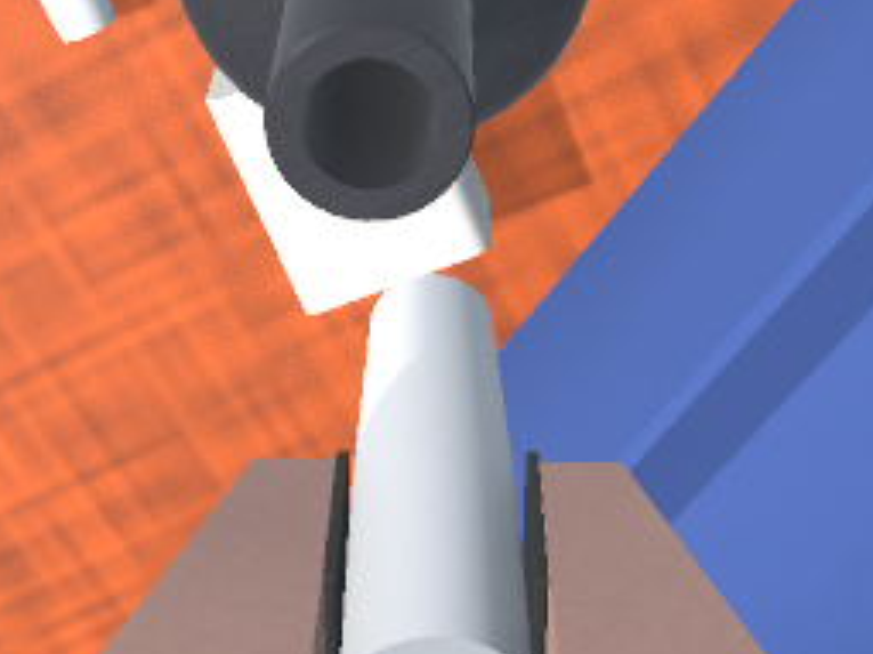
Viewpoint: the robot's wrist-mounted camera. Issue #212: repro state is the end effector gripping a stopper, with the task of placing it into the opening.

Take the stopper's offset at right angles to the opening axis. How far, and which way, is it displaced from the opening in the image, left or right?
6 mm right
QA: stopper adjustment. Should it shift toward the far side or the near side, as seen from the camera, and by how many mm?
Near side, 4 mm
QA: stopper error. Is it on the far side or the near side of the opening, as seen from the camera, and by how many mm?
Far side, 4 mm
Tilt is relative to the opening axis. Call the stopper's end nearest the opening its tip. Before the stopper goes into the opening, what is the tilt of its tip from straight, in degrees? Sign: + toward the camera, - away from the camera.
+8°
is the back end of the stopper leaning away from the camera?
yes
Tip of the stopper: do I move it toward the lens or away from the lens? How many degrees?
Away from the lens, 8°
